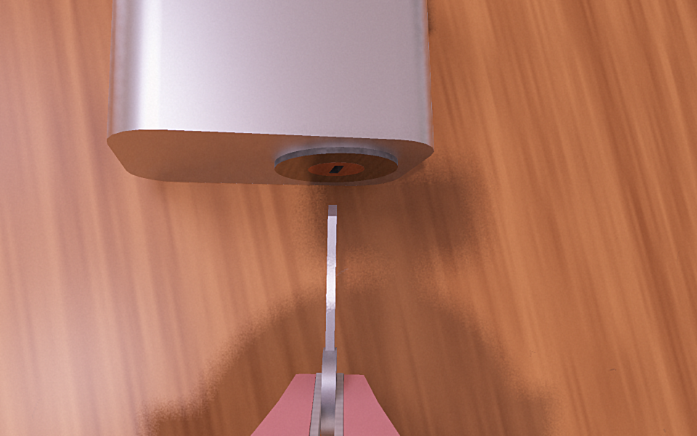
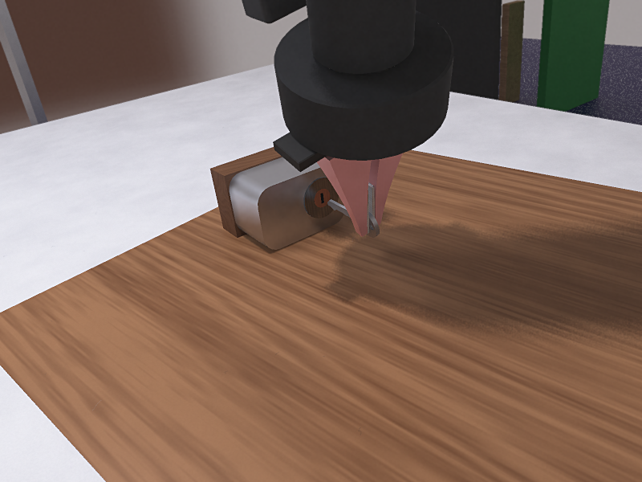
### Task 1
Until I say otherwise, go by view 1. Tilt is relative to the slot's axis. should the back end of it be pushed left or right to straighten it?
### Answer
right
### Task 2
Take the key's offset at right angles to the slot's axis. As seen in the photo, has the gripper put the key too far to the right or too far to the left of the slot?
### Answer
It has put it too far to the left.
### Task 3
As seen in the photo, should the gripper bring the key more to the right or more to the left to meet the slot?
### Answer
It should bring it more to the right.
